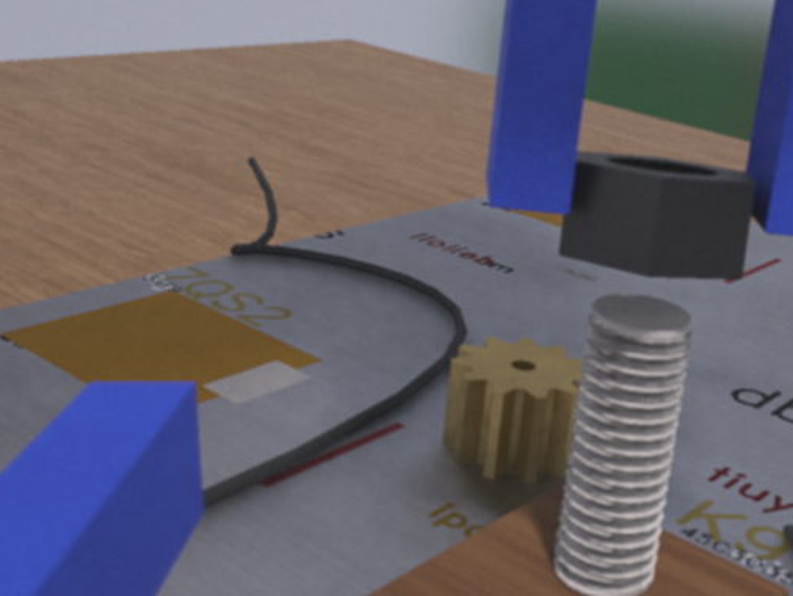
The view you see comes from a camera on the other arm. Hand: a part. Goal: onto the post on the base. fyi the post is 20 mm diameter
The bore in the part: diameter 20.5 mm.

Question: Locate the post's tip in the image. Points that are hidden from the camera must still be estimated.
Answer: (642,311)
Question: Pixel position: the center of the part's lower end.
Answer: (650,258)
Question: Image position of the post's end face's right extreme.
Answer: (691,319)
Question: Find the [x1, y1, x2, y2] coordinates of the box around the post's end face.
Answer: [593, 293, 690, 331]
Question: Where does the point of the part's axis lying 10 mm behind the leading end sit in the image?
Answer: (657,204)
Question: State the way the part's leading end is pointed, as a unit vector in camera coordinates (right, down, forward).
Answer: [-0.12, 0.99, 0.12]
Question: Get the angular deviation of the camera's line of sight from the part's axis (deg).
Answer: 80.2
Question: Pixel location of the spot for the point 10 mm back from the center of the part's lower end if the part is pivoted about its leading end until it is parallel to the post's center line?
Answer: (658,206)
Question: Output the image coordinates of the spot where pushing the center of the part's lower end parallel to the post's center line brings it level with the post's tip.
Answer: (641,311)
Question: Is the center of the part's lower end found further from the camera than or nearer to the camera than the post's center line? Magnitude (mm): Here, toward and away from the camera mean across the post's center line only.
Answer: 0 mm
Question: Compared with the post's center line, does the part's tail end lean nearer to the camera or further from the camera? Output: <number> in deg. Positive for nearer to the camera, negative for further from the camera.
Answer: -8.0
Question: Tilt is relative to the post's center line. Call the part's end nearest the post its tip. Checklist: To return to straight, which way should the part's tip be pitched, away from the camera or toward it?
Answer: The tip should be pitched 8.0° away from the camera.
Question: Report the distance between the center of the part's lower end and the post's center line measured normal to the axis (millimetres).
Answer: 0
